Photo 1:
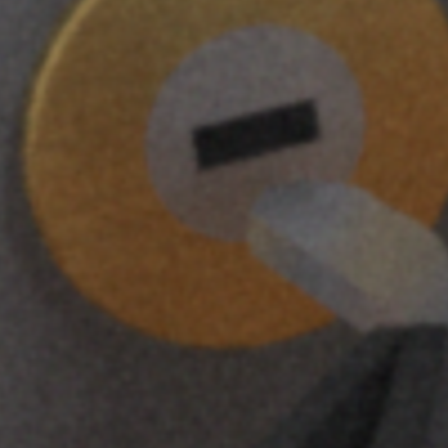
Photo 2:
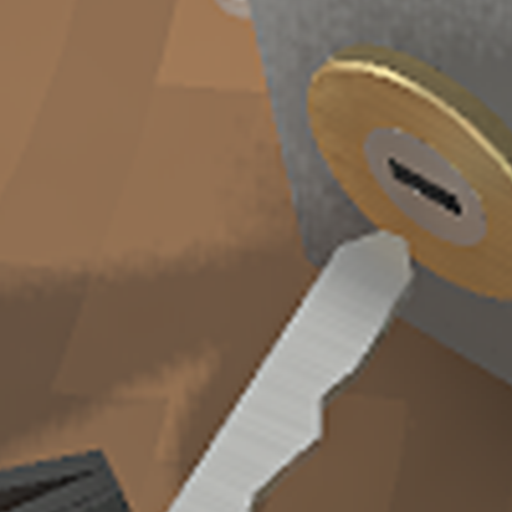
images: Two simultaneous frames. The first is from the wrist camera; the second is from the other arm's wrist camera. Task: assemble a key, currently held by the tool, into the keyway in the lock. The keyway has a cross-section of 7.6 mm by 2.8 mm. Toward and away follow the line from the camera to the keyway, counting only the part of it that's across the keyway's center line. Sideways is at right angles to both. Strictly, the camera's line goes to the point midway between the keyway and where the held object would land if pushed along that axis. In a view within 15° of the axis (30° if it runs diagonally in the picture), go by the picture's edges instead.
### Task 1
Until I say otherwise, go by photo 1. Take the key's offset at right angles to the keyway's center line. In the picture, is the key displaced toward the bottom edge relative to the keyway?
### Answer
Yes
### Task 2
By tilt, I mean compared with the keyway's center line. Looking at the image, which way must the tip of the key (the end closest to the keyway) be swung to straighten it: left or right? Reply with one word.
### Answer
right
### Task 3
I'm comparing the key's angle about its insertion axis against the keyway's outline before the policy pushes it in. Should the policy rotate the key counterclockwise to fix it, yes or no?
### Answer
Yes.
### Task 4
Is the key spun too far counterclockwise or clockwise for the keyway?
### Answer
Clockwise
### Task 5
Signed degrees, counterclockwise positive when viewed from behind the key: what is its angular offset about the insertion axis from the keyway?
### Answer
-6.7
